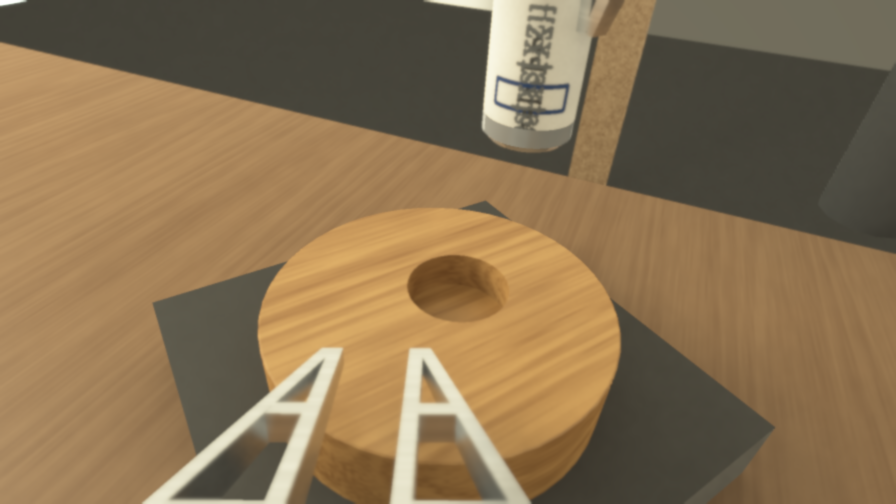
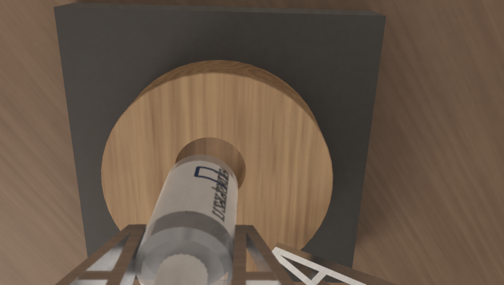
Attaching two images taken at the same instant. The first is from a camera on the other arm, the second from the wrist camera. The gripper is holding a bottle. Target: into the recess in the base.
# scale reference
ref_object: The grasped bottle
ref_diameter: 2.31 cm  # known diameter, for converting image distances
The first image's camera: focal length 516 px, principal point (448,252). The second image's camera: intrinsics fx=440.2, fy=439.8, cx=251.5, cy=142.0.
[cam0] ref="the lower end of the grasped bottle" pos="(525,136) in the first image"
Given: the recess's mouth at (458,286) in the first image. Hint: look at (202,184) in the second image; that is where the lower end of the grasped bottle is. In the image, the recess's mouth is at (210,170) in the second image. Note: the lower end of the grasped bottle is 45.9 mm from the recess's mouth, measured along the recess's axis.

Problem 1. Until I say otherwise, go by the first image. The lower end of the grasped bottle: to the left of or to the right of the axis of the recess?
right

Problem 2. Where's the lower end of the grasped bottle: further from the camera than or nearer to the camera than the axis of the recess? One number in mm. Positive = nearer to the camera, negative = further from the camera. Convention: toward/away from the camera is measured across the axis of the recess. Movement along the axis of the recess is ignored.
-10

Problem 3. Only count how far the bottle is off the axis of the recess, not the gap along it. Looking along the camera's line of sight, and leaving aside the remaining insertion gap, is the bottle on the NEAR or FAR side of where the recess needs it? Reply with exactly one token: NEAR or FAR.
FAR
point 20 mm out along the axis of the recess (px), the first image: (462,232)
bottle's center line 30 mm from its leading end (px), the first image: (543,14)
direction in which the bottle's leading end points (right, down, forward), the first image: [-0.05, 0.80, 0.60]
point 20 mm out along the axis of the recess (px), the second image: (206,192)
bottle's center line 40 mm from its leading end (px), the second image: (185,261)
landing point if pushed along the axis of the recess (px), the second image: (213,134)
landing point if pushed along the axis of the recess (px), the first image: (504,271)
